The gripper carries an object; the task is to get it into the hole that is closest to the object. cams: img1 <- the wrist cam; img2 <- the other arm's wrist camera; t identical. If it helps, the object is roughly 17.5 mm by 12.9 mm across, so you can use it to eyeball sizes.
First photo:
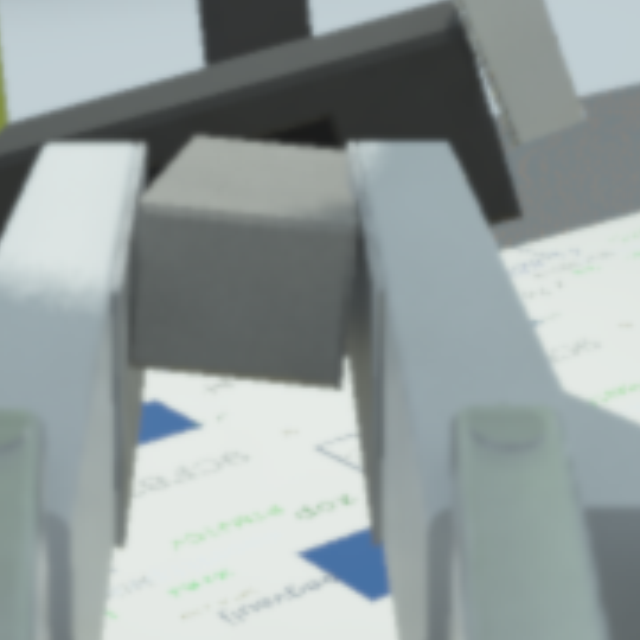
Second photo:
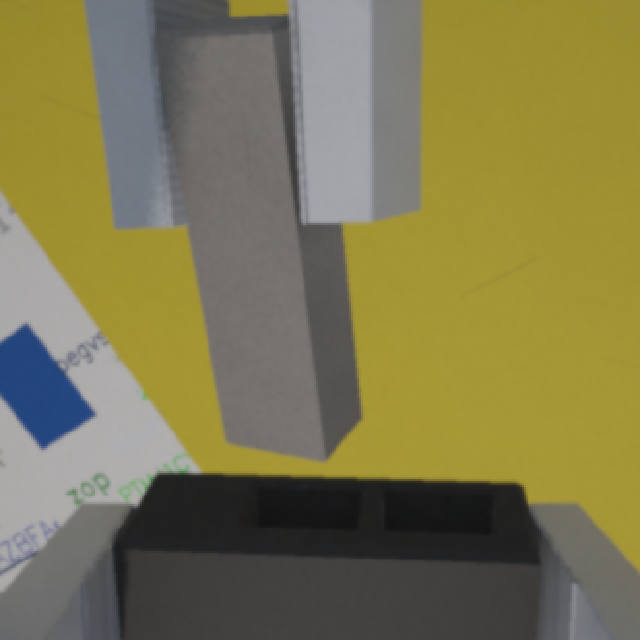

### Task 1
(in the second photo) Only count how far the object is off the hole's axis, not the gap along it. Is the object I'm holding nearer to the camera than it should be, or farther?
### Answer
It's nearer than it should be.
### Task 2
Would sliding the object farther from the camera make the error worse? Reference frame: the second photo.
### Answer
No
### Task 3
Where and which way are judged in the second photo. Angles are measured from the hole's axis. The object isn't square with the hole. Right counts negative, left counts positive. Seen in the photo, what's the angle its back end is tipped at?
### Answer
5°
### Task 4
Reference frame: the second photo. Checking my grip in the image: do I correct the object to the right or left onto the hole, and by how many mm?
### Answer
Right, 1 mm
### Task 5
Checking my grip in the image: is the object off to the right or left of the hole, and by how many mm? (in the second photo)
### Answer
Left, 1 mm
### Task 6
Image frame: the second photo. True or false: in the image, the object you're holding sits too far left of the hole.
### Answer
True
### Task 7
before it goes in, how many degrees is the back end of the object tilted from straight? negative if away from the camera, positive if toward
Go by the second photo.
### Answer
+6°
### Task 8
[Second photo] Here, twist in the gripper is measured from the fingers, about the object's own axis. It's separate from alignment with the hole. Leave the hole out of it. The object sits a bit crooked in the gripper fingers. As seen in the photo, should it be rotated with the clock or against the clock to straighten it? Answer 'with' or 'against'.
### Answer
against
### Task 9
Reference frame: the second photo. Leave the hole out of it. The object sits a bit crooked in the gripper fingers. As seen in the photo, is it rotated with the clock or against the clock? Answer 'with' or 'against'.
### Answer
with
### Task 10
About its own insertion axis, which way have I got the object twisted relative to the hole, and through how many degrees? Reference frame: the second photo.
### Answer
Clockwise, through 22 degrees.
